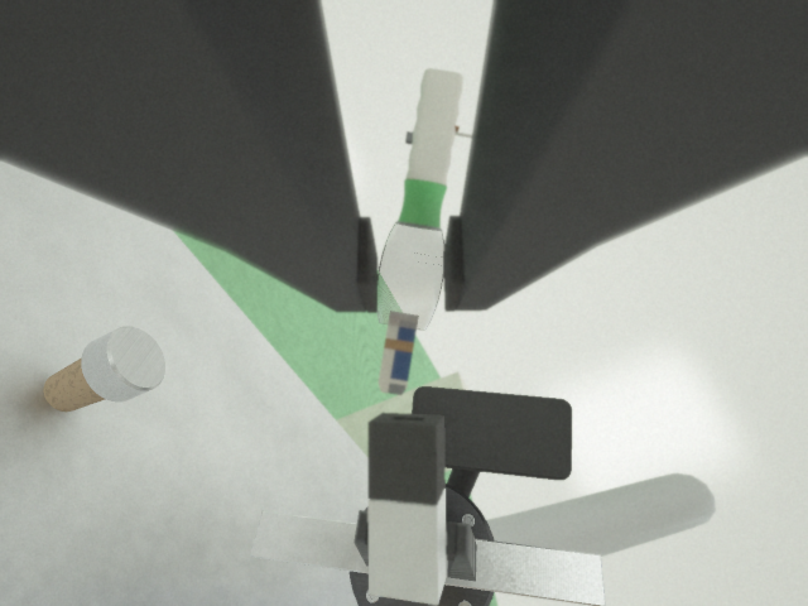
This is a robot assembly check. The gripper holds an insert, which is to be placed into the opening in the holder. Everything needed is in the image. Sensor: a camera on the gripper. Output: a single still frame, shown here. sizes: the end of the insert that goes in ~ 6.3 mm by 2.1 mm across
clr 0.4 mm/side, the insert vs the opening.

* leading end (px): [391, 393]
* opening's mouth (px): [407, 418]
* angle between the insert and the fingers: 73 deg
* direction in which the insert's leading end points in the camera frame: [-0.16, 0.99, -0.01]
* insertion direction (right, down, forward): [0.01, 1.00, -0.04]
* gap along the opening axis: 5.3 mm
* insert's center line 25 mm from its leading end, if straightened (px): [390, 279]
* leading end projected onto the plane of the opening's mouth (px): [391, 417]

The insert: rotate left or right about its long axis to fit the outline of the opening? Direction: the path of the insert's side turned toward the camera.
left

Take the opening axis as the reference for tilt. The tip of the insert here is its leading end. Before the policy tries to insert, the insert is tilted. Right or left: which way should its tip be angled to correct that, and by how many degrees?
Right, 10 degrees

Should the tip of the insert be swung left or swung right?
It should be swung right.

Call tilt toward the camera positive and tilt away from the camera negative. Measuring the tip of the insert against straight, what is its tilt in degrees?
-2°

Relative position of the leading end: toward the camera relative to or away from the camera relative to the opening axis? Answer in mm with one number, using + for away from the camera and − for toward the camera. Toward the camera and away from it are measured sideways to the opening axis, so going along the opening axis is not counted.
+0.9
